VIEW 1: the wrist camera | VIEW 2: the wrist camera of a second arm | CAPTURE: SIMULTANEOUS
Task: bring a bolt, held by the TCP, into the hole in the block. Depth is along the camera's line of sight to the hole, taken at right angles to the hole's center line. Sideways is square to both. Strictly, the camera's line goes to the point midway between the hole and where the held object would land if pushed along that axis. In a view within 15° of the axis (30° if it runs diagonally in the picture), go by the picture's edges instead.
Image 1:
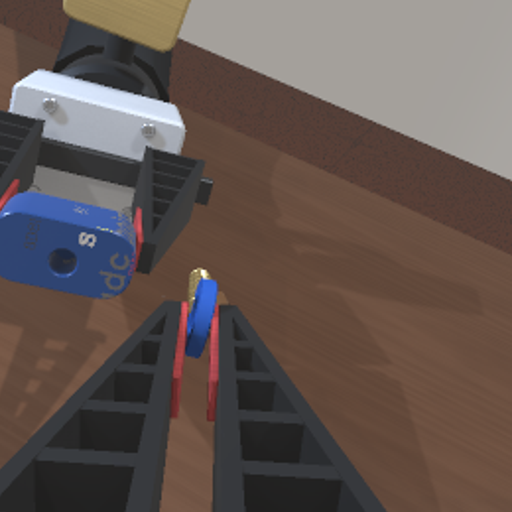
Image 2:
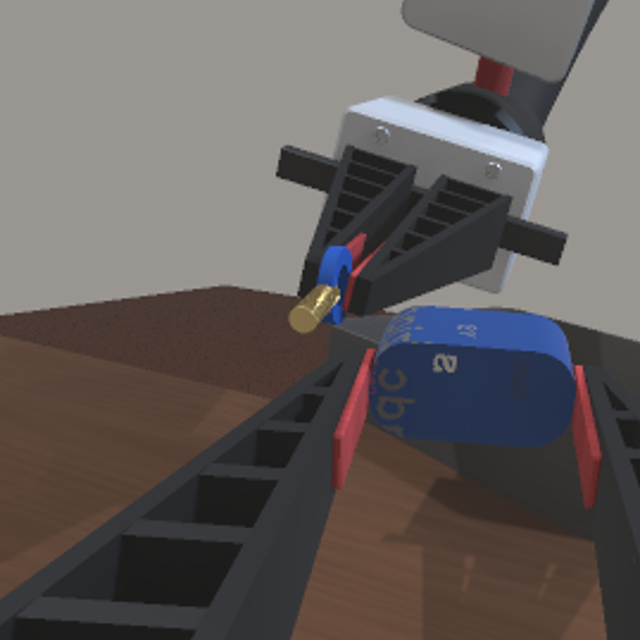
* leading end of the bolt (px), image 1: (200, 278)
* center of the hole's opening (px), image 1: (62, 262)
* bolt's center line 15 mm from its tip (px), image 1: (200, 306)
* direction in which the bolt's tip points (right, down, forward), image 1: [-0.02, -0.34, 0.94]
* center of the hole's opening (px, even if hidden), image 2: (472, 360)
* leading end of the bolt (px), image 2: (302, 320)
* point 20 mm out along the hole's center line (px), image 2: (476, 318)
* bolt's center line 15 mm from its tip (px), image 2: (327, 293)
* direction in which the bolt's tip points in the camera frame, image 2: [-0.08, 0.32, -0.94]
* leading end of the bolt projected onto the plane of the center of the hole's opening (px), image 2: (299, 325)
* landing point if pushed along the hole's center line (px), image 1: (199, 274)
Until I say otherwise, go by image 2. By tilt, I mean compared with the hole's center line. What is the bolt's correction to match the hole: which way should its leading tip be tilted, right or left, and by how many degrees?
Right, 5 degrees
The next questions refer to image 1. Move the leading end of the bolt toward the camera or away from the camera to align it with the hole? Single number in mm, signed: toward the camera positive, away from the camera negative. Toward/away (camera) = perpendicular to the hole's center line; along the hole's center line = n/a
2.4
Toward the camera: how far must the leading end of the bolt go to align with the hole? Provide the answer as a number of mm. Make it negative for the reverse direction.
2.4
